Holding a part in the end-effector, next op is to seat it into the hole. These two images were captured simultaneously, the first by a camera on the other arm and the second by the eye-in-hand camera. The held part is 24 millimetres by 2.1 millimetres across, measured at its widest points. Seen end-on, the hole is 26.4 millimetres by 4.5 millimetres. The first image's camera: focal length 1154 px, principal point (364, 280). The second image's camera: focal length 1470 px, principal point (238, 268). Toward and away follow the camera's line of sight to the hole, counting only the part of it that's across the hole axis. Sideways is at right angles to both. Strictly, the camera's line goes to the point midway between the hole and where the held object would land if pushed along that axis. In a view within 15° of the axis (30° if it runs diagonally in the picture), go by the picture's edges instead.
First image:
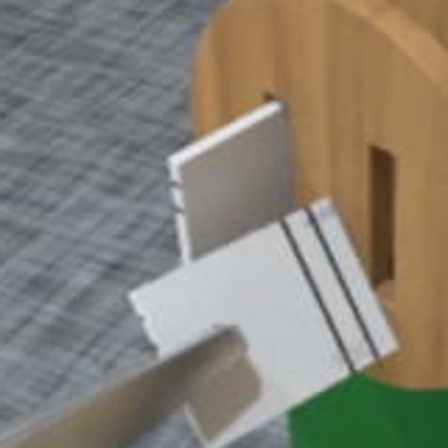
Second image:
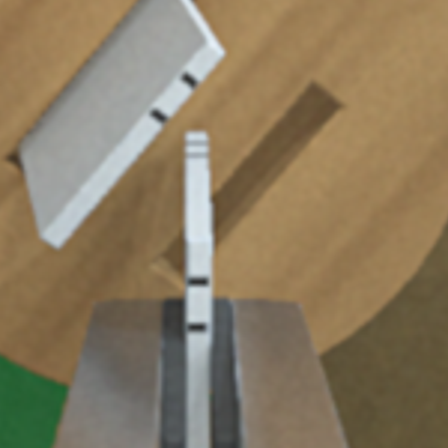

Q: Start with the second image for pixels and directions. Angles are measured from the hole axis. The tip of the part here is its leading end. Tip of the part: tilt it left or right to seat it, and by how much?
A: Left by 7°

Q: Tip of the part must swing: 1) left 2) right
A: 1

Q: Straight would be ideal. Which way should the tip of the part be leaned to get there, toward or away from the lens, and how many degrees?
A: Toward the lens, 9°

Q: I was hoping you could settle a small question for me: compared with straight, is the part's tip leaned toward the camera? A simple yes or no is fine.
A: No

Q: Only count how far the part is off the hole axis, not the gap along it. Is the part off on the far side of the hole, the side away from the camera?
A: Yes

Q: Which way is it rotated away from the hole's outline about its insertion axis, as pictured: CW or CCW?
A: CCW

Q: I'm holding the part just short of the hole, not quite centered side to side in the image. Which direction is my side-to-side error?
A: Leftward.

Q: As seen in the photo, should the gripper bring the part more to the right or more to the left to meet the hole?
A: It should bring it more to the right.

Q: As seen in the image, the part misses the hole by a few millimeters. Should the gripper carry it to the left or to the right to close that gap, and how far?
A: To the right, 7.5 mm
